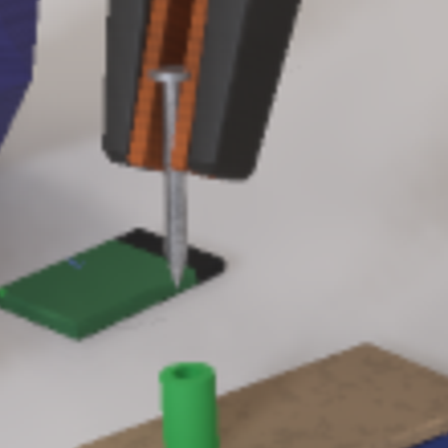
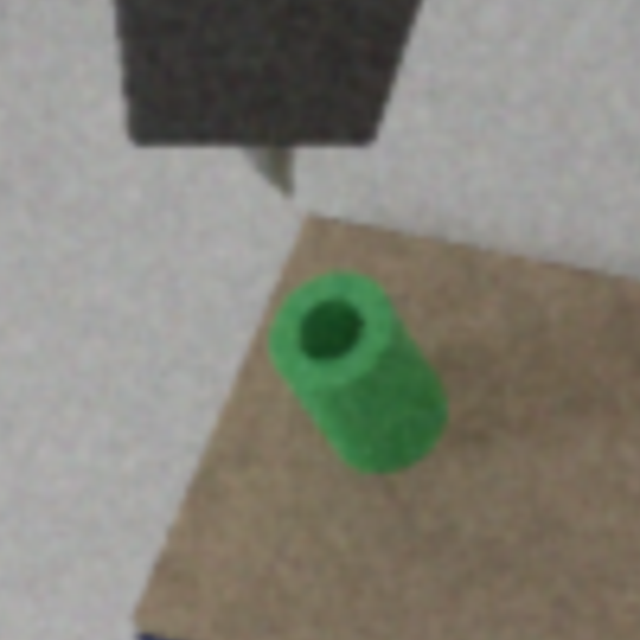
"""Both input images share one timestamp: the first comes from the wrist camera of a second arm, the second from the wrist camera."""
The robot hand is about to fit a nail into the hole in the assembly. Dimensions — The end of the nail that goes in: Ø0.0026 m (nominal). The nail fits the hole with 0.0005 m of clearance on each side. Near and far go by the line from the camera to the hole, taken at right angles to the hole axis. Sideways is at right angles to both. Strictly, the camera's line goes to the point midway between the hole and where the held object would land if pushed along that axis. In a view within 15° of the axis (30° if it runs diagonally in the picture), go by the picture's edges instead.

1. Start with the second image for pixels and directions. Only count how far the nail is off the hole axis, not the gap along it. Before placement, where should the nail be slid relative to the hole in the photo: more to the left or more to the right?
It should be slid more to the left.
